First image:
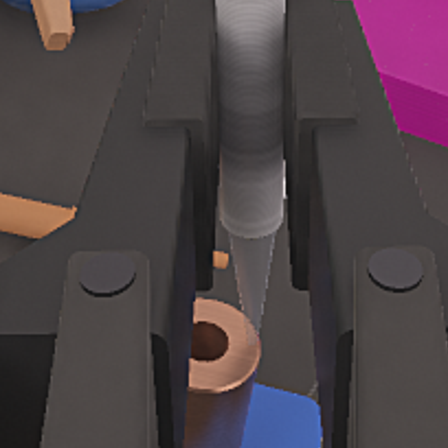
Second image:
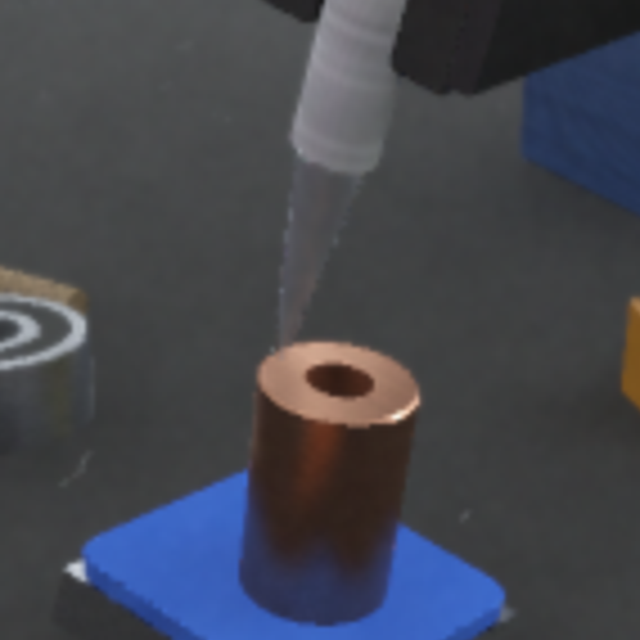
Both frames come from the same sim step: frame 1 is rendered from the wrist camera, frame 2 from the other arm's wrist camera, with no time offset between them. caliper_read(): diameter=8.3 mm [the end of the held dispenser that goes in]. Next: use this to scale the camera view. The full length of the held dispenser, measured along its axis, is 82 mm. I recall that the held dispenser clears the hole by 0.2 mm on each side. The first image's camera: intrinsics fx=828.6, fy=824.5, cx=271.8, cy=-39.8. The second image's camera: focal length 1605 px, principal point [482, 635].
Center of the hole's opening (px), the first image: [204, 341]
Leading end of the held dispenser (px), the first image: [252, 341]
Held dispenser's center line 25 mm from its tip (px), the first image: [251, 231]
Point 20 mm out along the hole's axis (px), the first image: [219, 253]
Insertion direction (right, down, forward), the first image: [-0.16, 0.91, 0.38]
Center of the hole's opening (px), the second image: [339, 380]
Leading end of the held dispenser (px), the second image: [279, 355]
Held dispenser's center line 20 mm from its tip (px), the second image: [317, 212]
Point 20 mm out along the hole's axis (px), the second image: [359, 227]
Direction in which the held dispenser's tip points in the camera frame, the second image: [-0.30, 0.72, 0.62]
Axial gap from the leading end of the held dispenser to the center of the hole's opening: 0.3 mm
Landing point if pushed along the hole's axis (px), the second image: [279, 357]
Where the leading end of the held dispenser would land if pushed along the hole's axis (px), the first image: [252, 343]
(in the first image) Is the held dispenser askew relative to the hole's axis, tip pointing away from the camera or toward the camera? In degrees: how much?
1.5 degrees away
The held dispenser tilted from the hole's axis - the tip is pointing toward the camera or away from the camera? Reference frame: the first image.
Away
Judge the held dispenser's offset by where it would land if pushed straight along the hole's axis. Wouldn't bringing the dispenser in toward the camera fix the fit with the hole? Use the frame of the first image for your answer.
Yes
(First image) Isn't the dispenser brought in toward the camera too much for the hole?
No
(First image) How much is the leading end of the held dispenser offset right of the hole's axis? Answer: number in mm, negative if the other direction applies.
8.3
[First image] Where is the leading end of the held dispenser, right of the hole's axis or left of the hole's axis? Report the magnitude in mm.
8.3 mm right
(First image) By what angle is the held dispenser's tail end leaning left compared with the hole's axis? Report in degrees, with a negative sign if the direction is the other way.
8.7
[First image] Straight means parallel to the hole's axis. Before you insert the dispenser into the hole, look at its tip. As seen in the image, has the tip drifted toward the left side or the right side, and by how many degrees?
The right side, 8.7 degrees
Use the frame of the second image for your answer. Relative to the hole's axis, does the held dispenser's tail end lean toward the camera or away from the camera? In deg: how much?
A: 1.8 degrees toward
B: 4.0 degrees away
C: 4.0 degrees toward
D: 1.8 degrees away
C
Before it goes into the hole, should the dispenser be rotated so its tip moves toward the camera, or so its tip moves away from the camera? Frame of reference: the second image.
It should be rotated so its tip moves toward the camera.
